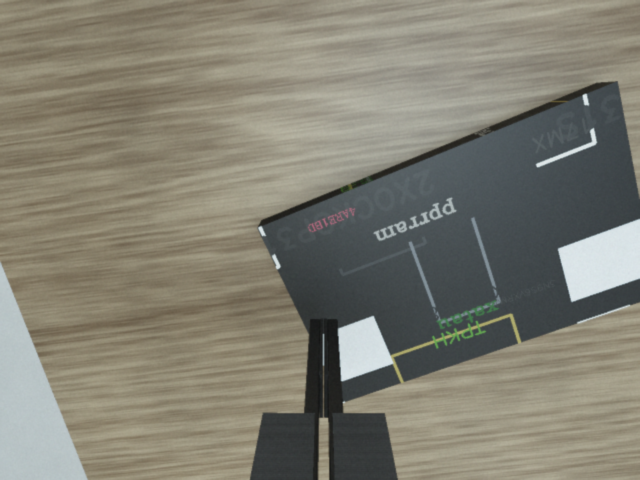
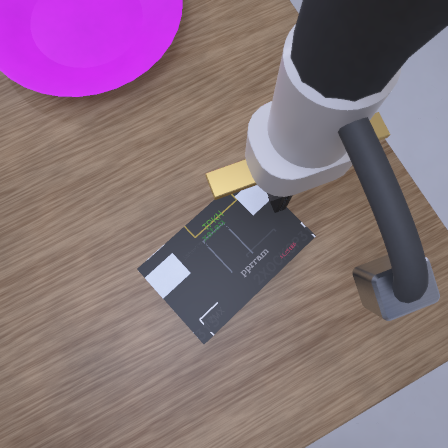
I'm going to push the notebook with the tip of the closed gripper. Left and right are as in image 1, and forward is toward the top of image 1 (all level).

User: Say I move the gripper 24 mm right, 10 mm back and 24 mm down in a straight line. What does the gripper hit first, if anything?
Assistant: The notebook
